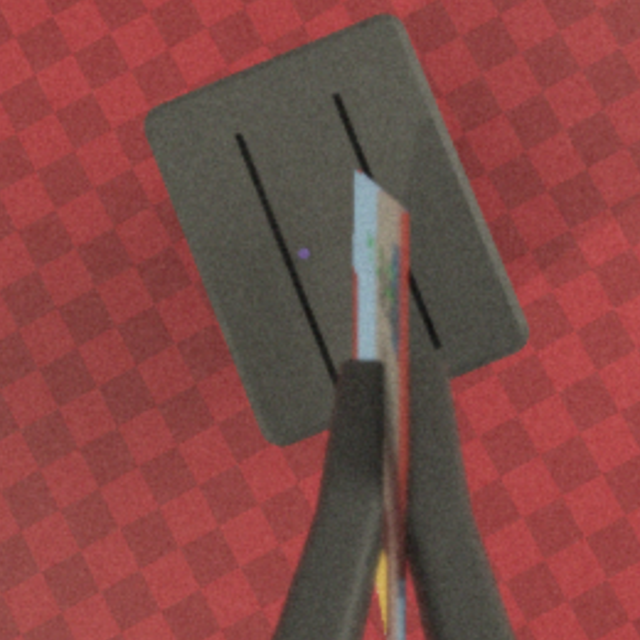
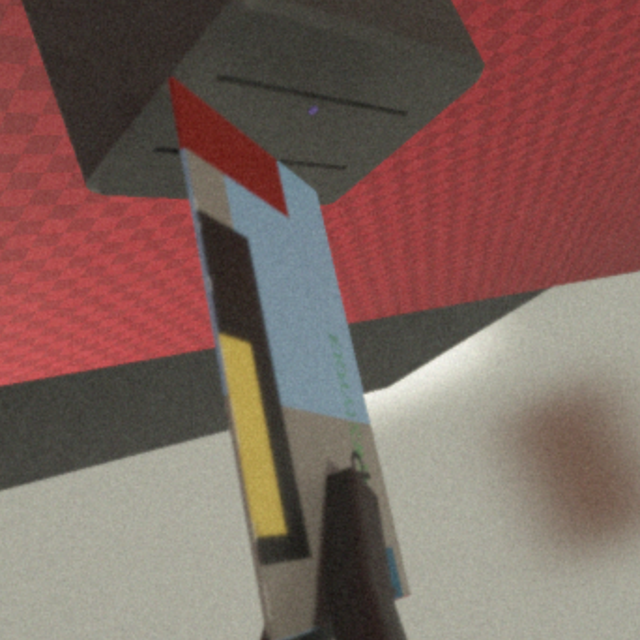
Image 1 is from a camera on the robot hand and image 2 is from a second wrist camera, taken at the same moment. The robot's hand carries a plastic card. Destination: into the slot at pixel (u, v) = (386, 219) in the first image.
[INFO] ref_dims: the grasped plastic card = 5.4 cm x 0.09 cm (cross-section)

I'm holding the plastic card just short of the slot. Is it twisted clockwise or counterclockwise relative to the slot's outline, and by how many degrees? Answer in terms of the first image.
Clockwise, 22 degrees.
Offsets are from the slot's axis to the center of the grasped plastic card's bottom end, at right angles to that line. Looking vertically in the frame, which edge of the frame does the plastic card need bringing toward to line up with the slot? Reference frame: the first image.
The top edge
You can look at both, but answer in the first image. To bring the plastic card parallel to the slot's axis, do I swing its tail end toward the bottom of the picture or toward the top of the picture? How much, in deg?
6 degrees up
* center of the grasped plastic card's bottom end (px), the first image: (355,309)
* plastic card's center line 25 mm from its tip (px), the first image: (364,337)
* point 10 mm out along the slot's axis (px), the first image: (383,219)
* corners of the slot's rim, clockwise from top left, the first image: (332,98), (340,95), (440,343), (433,346)
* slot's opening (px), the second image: (261,159)
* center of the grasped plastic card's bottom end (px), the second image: (253,143)
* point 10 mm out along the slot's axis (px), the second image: (278,199)
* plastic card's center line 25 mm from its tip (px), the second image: (278,262)
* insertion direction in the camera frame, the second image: [-0.38, -0.89, 0.26]
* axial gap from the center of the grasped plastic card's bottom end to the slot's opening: 5.5 mm
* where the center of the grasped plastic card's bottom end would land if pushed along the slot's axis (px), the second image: (243,119)
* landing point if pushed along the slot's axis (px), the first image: (358,307)
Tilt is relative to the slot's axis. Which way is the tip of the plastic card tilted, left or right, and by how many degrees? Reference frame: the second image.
Right, 10 degrees
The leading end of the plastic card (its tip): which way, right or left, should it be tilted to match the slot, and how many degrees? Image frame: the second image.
Left, 10°
